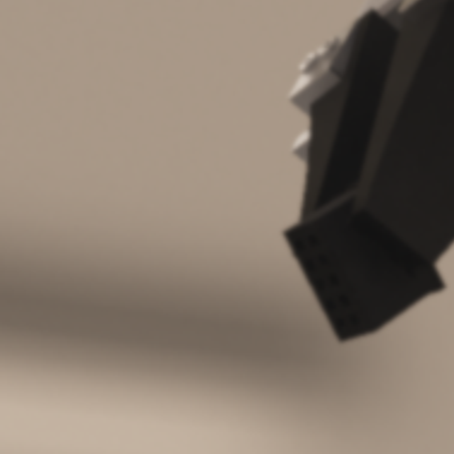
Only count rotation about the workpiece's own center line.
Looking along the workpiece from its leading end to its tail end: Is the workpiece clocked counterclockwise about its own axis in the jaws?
no
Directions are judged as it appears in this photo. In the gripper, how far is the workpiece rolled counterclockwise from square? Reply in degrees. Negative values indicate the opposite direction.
-8
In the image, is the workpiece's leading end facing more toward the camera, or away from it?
toward
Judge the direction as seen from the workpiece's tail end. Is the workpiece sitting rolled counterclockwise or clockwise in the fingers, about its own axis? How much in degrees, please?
counterclockwise, 8°
